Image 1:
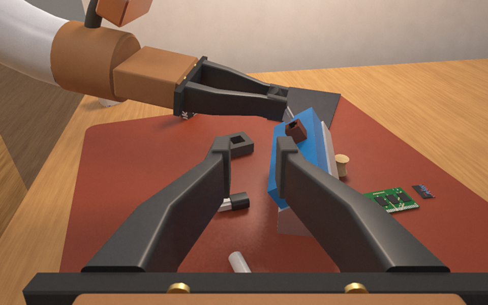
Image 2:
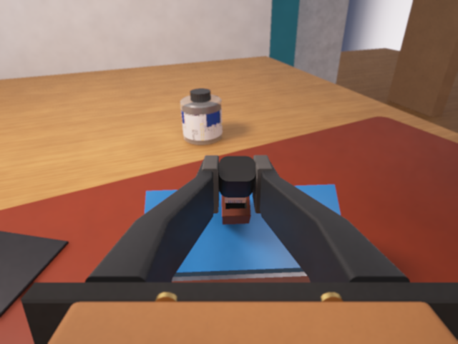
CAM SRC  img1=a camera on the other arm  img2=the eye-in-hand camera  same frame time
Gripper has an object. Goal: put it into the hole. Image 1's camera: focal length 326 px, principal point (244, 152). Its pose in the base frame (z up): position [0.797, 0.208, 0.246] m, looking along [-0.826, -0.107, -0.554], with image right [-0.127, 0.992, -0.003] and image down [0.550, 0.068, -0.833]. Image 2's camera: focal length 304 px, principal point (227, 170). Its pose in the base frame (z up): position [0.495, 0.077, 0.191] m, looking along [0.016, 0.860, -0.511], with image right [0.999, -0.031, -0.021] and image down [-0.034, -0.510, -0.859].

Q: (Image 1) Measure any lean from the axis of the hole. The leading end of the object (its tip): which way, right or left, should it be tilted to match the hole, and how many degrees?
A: Right, 3°

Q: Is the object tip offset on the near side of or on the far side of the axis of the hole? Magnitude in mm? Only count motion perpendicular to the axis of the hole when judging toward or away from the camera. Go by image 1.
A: far side, 0.4 mm
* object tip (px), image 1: (288, 119)
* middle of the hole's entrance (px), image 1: (291, 125)
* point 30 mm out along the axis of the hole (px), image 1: (276, 102)
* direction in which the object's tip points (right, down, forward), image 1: [0.52, 0.74, 0.43]
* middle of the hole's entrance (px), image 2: (235, 202)
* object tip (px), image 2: (235, 197)
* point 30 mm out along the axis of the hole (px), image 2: (237, 182)
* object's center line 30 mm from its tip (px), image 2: (236, 172)
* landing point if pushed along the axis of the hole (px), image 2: (234, 201)
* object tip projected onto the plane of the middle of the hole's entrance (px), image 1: (292, 124)
